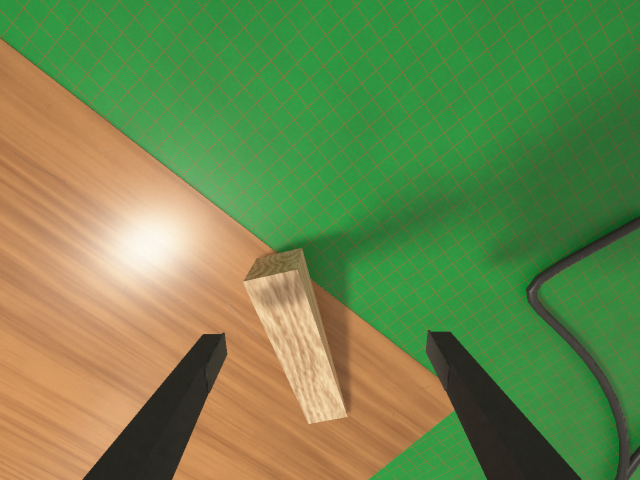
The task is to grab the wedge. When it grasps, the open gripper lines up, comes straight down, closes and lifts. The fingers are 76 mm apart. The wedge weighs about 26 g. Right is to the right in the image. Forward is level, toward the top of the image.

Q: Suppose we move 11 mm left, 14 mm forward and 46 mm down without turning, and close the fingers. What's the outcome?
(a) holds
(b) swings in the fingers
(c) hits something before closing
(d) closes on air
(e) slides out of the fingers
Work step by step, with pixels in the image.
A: Open fingertips: (229, 264) and (377, 262)
Their height above the table: 3 mm
Way in: clear.
The fingers overlap it by 26 mm from their tips.
Width at the pads: 24 mm
Once gripped, the pads press on it head-on.
Weight: about 26 g
Center of mass: (297, 329), 36 mm horizontally from the middle of where it's gripped
The pads can hold that.
Answer: a

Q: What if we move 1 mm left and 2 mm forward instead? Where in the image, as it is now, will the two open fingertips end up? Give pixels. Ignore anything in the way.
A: (223, 338) and (425, 335)

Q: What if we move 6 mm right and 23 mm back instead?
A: (247, 391) and (436, 389)

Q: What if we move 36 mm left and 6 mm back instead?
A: (135, 356) and (331, 354)

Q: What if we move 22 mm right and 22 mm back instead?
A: (285, 390) and (476, 388)

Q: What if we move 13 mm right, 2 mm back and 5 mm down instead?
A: (263, 339) and (456, 337)

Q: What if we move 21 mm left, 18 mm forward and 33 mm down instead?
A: (199, 267) and (362, 265)

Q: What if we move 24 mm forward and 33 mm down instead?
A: (242, 254) and (408, 252)
